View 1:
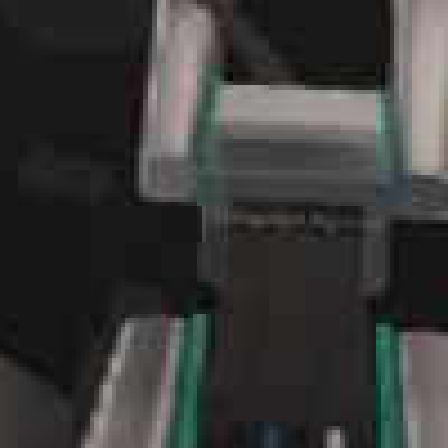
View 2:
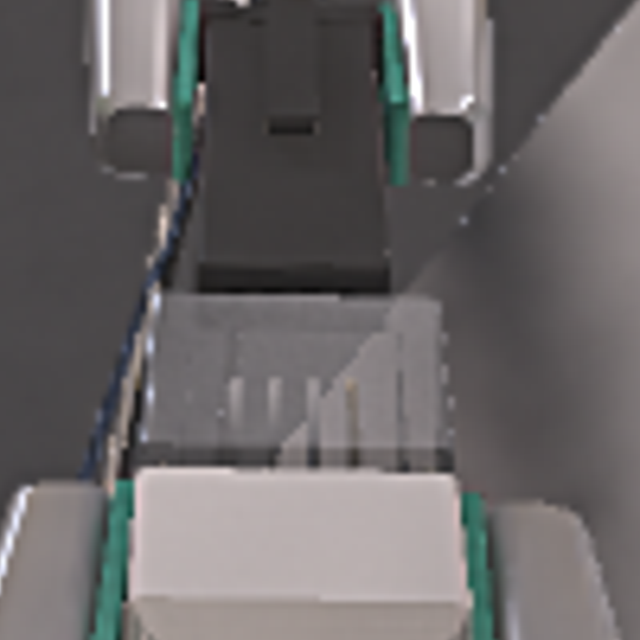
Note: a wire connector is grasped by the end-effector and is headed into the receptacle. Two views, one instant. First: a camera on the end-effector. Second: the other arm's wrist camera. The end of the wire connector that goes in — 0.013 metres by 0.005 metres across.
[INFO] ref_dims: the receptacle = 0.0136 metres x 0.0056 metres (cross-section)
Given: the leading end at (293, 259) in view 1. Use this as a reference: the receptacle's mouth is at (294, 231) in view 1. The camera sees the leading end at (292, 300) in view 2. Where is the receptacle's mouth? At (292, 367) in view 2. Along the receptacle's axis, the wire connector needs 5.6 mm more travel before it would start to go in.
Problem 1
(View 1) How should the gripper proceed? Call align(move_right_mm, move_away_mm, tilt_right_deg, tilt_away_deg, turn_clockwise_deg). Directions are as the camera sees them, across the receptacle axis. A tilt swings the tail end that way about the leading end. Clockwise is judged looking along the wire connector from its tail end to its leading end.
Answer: align(0.0, 0.0, 0, 0, 0)
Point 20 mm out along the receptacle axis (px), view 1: (290, 341)
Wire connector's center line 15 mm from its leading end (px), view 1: (290, 345)
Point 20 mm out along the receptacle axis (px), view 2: (290, 152)
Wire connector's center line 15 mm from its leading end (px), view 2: (290, 146)
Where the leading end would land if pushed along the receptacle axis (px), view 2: (292, 367)
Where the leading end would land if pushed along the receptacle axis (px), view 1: (294, 231)
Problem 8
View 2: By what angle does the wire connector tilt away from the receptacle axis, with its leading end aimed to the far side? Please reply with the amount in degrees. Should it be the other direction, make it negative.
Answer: 0
